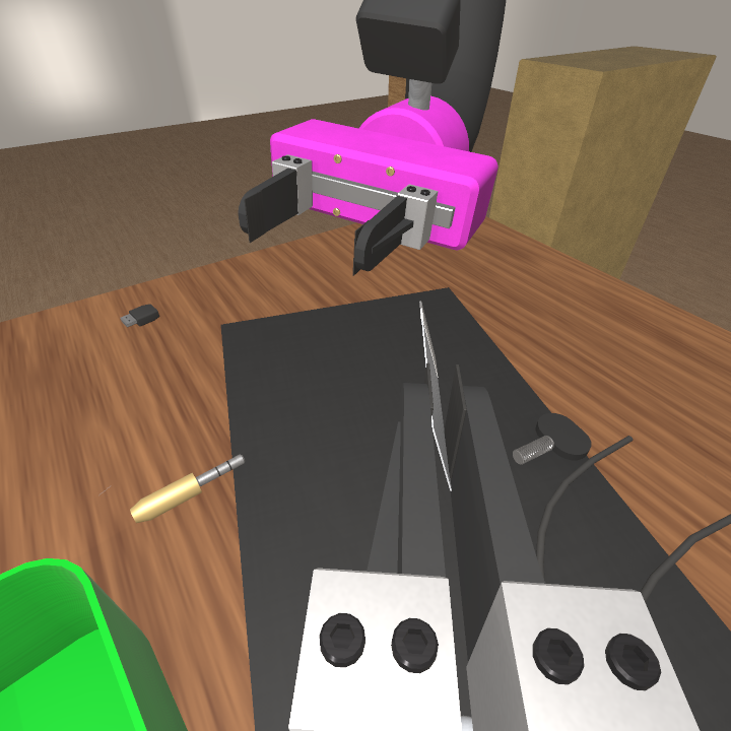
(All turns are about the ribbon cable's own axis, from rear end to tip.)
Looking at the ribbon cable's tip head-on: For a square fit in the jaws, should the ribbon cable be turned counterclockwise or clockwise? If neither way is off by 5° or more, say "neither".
counterclockwise

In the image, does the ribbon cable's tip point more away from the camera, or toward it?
away
